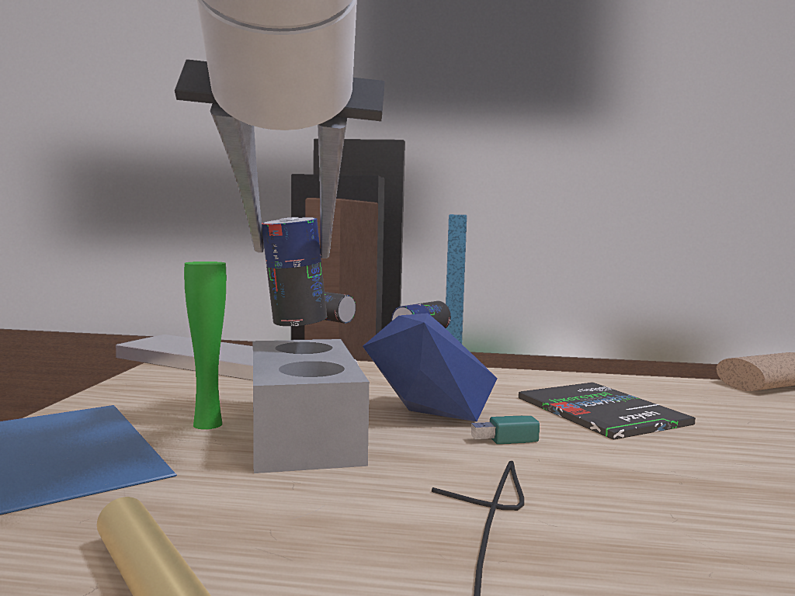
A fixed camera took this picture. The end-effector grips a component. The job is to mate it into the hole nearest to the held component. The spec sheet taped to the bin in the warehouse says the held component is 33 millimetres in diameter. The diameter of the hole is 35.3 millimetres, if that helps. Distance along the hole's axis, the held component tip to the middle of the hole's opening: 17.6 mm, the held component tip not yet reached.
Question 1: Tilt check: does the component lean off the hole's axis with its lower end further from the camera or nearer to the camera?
further
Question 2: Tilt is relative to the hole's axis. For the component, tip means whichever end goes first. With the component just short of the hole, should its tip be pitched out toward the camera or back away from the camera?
Out toward the camera
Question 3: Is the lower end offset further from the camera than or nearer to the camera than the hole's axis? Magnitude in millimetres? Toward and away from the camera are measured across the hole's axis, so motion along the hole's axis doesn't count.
Hard to tell from this view: probably between 4.0 mm nearer and 9.0 mm further. I'd look again from closer, or from another side.
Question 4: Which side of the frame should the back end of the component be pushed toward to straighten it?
Right
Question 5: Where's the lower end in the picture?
(300, 319)
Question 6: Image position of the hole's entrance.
(304, 347)
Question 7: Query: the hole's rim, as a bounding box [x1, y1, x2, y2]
[275, 341, 332, 354]
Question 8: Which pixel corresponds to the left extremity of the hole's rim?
(275, 347)
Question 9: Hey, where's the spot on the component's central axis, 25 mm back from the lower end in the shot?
(295, 279)
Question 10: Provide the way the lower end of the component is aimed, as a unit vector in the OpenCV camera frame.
[0.08, 0.98, 0.21]
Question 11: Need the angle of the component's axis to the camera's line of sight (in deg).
77.0
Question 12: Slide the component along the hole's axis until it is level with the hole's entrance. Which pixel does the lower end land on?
(300, 347)
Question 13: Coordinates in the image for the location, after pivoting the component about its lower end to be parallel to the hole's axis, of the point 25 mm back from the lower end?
(300, 279)
